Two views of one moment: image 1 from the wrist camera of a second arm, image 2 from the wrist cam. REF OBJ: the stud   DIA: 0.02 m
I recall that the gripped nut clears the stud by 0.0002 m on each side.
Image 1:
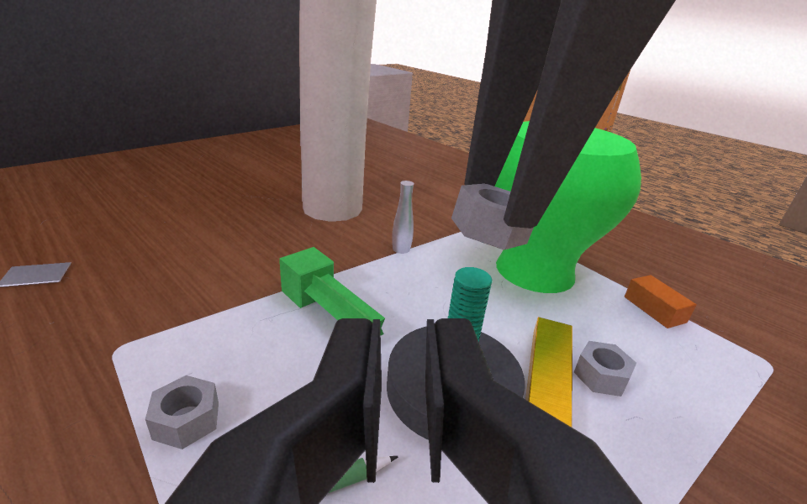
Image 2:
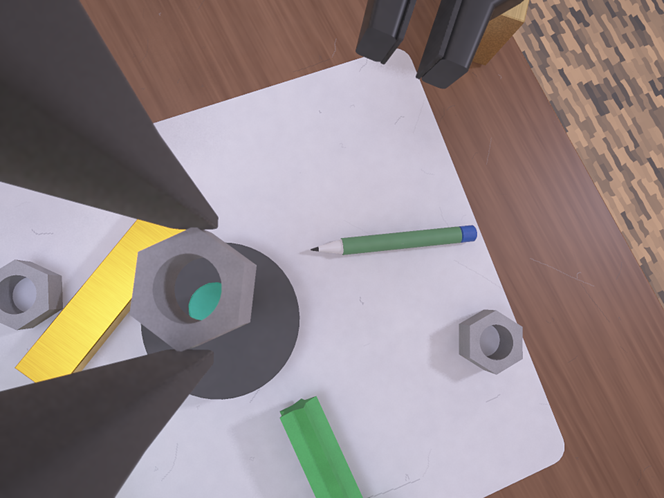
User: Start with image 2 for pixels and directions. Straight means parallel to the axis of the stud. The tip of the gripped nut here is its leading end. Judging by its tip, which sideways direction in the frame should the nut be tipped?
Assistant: Left
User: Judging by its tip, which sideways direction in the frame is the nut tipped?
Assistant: Right
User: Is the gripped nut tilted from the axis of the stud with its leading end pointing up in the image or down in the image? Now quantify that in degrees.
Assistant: up, 1°
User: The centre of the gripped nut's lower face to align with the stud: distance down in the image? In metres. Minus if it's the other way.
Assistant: 0.0069
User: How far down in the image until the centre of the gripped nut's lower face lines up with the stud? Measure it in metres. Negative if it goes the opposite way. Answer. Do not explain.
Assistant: 0.0069
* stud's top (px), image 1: (473, 276)
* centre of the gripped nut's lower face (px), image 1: (488, 231)
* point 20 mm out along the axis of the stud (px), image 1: (480, 242)
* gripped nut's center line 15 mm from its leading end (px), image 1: (498, 202)
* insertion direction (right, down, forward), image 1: [-0.08, 0.86, 0.50]
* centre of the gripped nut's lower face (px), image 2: (205, 288)
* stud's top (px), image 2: (213, 307)
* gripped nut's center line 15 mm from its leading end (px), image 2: (189, 288)
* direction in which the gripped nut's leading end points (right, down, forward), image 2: [0.05, 0.09, 1.00]
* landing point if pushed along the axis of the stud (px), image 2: (216, 289)
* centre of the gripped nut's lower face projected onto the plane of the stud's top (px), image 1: (477, 284)
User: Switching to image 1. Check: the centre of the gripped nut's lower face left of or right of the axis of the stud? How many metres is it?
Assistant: right, 0.0028 m
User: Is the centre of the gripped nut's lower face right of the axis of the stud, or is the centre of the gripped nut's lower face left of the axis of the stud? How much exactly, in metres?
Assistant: right, 0.0028 m
